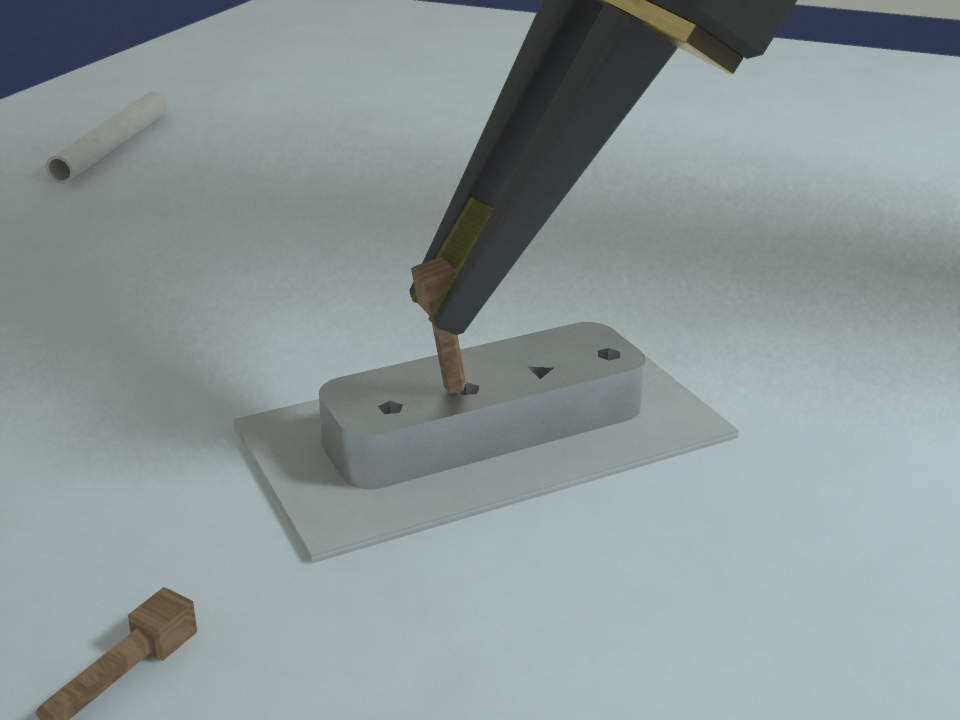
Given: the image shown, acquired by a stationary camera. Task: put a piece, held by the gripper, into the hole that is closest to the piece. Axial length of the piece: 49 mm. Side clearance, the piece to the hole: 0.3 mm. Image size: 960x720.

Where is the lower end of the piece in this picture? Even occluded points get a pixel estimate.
x=455, y=387

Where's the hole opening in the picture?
x=467, y=388

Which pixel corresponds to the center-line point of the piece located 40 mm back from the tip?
x=437, y=291

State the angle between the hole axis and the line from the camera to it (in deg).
59°

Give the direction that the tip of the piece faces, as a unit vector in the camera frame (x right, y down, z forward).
[0.13, 0.80, 0.58]

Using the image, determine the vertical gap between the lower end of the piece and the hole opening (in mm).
1.6 mm

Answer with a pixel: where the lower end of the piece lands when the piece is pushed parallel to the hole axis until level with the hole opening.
x=455, y=391

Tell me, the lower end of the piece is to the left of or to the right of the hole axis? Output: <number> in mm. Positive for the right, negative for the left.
-4.3

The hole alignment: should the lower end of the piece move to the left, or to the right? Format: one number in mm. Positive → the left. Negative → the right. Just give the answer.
-4.3

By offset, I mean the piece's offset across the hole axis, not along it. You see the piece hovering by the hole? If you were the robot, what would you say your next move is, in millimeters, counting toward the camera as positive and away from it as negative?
-2.0 mm

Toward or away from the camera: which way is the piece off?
Toward the camera

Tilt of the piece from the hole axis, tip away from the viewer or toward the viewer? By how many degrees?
Away, 6°

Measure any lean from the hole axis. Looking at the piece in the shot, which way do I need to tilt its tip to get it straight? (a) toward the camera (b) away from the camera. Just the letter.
a

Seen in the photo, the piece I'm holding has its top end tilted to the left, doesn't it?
Yes

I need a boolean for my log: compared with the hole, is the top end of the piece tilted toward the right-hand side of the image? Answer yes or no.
no
